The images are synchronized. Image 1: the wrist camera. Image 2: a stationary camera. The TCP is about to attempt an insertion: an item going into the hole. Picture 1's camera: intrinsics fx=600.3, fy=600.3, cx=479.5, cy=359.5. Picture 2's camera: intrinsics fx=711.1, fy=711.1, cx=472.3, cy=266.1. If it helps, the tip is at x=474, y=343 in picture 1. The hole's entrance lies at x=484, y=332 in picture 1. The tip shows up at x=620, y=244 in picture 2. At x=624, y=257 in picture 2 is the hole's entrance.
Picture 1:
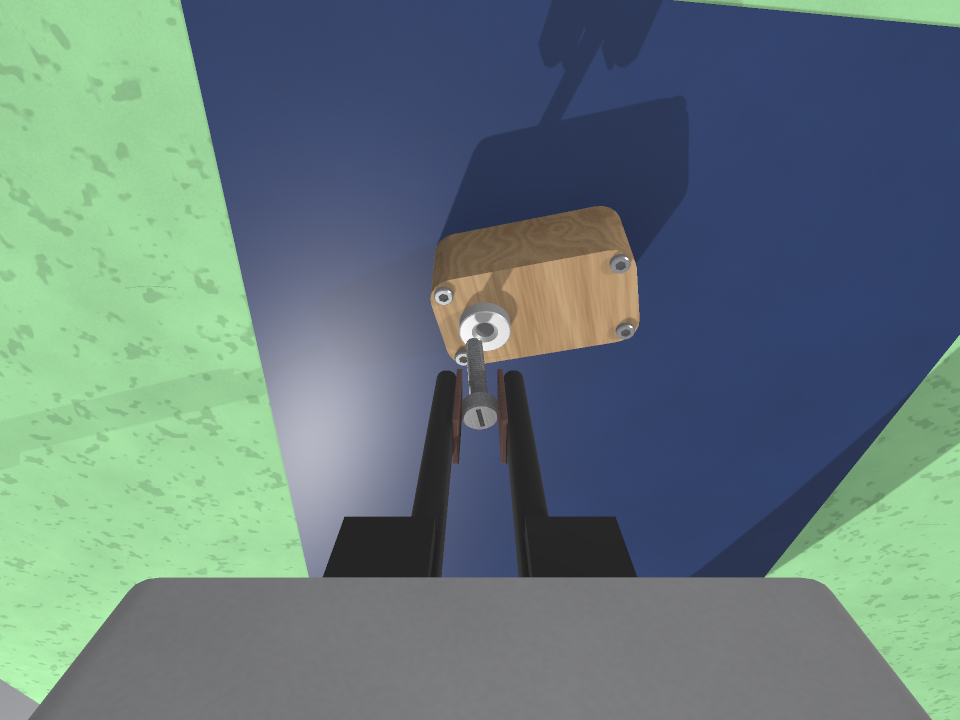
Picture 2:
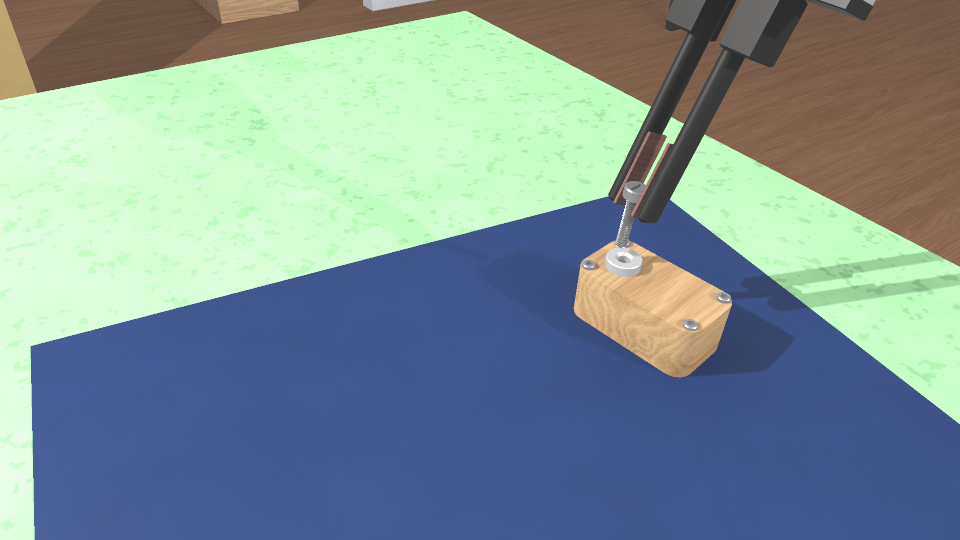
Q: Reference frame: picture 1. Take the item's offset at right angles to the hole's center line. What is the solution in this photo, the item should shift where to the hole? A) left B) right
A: B
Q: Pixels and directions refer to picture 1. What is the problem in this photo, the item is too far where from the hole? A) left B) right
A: A
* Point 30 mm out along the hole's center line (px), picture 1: x=485, y=392
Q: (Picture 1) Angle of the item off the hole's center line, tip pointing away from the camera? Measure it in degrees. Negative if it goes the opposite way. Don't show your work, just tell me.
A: 1.2
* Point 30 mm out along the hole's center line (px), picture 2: x=634, y=208
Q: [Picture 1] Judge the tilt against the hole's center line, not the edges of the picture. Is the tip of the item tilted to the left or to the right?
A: The tip is tilted to the left.
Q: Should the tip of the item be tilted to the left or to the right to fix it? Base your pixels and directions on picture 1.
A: The tip should be tilted to the right.
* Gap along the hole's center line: 5.7 mm
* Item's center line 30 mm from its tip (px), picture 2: x=634, y=196
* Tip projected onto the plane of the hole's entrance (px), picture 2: x=618, y=253
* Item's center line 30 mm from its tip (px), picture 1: x=479, y=404
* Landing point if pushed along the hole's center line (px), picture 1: x=474, y=333
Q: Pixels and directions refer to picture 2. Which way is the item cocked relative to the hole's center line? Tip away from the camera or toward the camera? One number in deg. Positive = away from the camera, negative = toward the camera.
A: 1.5
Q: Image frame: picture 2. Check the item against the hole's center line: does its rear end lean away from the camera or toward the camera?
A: Toward
